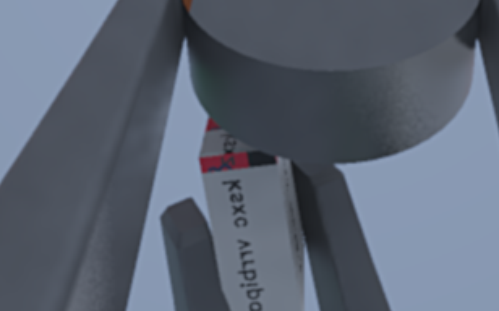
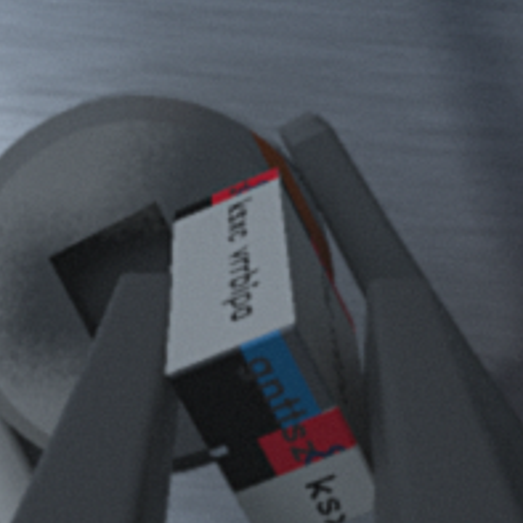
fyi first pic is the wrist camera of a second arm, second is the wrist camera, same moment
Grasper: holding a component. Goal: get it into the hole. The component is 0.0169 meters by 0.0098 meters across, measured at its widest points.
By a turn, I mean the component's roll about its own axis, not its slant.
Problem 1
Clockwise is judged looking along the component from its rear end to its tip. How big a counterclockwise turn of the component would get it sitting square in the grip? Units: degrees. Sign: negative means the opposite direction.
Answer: -25
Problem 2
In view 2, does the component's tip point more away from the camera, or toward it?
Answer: away
